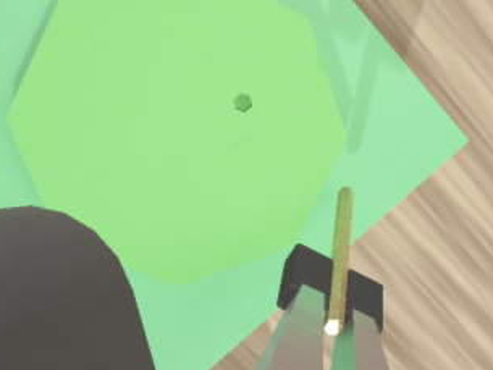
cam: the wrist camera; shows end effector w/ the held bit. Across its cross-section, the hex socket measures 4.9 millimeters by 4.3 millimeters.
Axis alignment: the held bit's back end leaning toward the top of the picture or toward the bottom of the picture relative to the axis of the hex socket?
Down
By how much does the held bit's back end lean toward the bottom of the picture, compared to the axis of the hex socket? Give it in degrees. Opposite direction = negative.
18
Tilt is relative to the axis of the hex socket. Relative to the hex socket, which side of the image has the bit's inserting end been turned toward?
Right
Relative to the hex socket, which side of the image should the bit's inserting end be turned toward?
Left
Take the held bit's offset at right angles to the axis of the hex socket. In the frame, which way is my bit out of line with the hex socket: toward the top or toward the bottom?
bottom
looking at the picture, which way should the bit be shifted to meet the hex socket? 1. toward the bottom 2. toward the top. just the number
2
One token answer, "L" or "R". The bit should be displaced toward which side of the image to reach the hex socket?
L
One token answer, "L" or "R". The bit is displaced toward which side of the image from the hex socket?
R
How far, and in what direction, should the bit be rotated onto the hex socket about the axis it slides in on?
19 degrees clockwise
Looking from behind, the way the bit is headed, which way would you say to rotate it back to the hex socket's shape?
Clockwise.
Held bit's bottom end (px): (346, 192)
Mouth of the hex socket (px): (242, 102)
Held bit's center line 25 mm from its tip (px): (341, 245)
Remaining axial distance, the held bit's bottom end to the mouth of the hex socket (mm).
Hard to tell when looking along the axis: roughly 0 to 20 mm. A look from the side would settle it.
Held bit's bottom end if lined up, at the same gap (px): (243, 103)
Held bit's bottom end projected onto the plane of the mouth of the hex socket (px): (345, 190)
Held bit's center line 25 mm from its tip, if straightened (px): (359, 213)
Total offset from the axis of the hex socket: 34.5 mm
